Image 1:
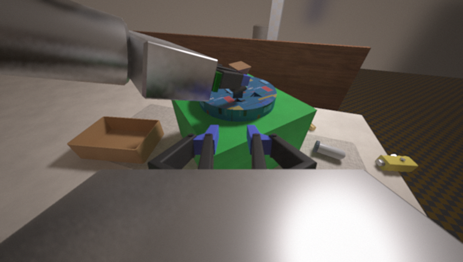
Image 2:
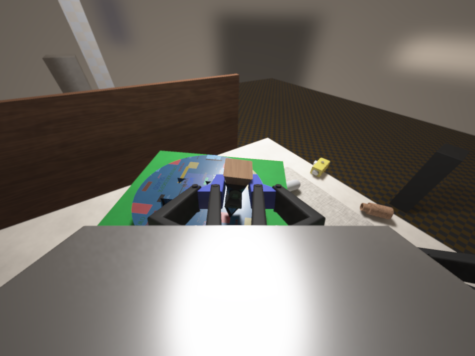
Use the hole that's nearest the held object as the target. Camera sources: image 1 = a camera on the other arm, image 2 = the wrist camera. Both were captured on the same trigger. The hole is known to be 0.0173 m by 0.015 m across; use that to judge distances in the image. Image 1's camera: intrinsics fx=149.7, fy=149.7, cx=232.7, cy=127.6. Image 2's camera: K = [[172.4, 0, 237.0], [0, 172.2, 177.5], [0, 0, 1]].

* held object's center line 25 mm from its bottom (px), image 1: [238, 83]
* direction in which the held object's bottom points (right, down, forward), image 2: [-0.12, 0.73, 0.68]
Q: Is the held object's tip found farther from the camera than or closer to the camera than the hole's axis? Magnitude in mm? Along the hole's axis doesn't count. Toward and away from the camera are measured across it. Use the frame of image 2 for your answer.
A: 1.9 mm closer
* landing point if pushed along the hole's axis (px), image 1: [237, 101]
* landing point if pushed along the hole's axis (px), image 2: [232, 211]
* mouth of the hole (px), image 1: [237, 100]
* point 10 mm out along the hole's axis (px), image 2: [231, 204]
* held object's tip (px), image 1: [237, 96]
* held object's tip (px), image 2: [232, 206]
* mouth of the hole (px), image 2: [231, 210]
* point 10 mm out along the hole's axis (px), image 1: [237, 95]
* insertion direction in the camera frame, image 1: [-0.02, 0.77, 0.63]
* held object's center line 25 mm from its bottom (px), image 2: [234, 190]
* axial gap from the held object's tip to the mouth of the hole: 8.3 mm
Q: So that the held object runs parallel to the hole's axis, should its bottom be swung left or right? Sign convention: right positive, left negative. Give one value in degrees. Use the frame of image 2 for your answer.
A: 6
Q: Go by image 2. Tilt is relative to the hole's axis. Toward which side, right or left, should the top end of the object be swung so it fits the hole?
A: left
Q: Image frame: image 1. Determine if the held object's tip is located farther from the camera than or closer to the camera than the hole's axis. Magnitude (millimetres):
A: 2.2 mm closer
